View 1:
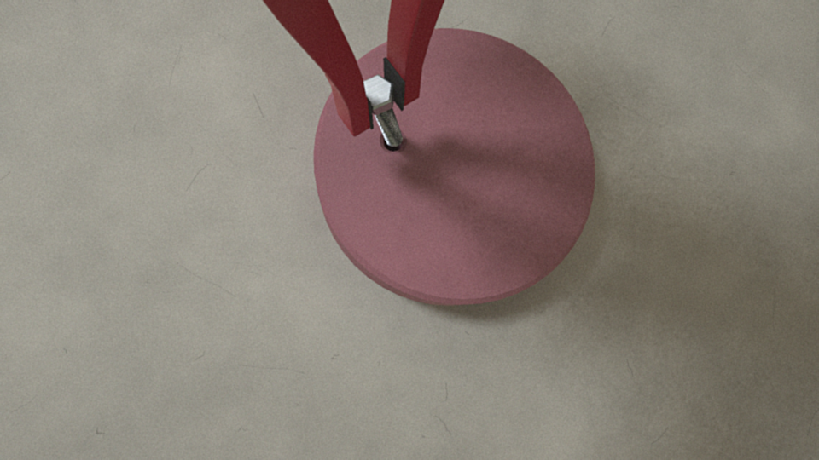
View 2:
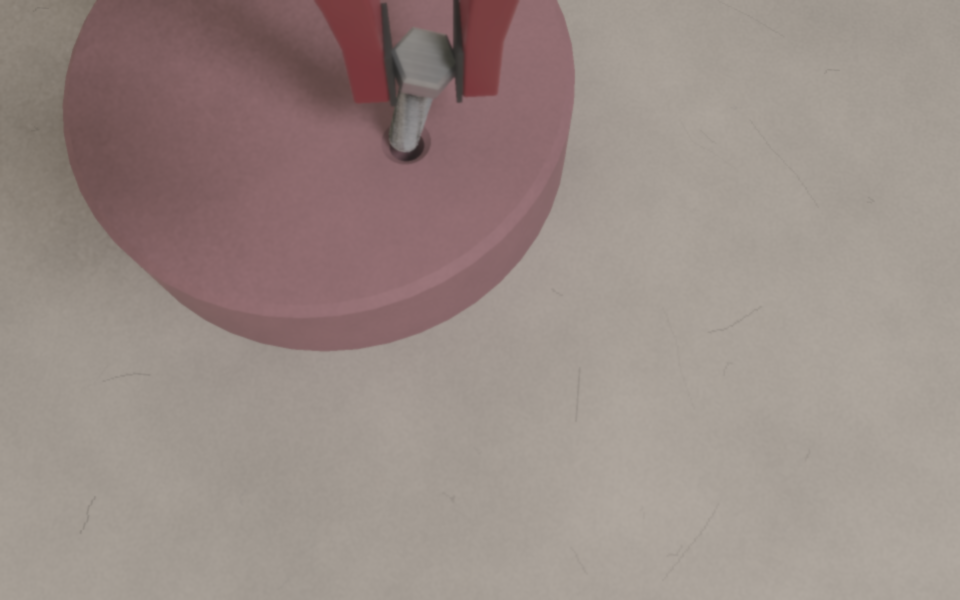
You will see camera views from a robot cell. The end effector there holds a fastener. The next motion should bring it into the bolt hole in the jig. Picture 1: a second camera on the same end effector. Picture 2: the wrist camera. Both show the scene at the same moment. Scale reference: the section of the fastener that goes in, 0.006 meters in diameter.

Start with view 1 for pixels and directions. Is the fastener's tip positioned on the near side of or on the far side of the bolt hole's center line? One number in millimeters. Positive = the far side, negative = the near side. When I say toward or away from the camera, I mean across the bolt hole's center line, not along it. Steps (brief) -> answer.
View 1: tip at (394, 138), bolt hole at (393, 140)
View 2: tip at (403, 137), bolt hole at (406, 142)
Let g be the gap along the axis, d the offset away from view 1's camera, and s the offset to the right in view 1
s ≈ 0.2 mm
In view 1 it looks 0.8 mm out along the axis: 0.36 g + 0.93 d = 0.8
In view 2 it looks 0.9 mm out along the axis: 0.5 g - 0.49 d + 0.71 s = 0.9
Solving: g = 1.7 mm, d = 0.2 mm
So: 0.2
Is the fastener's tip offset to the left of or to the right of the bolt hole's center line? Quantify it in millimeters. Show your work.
Tip at (394, 138), bolt hole at (393, 140)
Gap along the axis ≈ 1.6 mm
Pushed straight in, it lands at (394, 140)
Its miss has a component of 0.7 px right
Scale that way ≈ 2.84 px/mm
Offset = 0.7 / 2.84 = 0.2 mm
So: 0.2 mm right
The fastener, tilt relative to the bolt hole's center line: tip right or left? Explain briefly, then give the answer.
Tip at (394, 138)
30 mm back along its center line: (378, 99)
If it were straight, that would be at (404, 101)
The difference has a component of 25.7 px left
At about 3.49 px/mm, that's 25.7 / 3.49 = 7.4 mm
Its upper end leans asin(7.4 / 30) = 14° that way, so its tip points right
So: right
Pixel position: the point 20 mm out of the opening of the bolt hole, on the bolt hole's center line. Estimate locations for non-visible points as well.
(399, 118)
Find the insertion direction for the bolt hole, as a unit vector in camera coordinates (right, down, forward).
[-0.13, 0.17, 0.98]
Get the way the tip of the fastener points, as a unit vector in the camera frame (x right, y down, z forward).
[0.12, 0.19, 0.97]
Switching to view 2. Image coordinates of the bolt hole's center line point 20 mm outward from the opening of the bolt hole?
(394, 84)
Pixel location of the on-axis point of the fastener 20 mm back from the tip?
(415, 95)
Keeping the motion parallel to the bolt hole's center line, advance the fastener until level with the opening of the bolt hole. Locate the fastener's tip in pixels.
(404, 142)
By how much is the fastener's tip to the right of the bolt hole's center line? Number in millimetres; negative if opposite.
-0.3
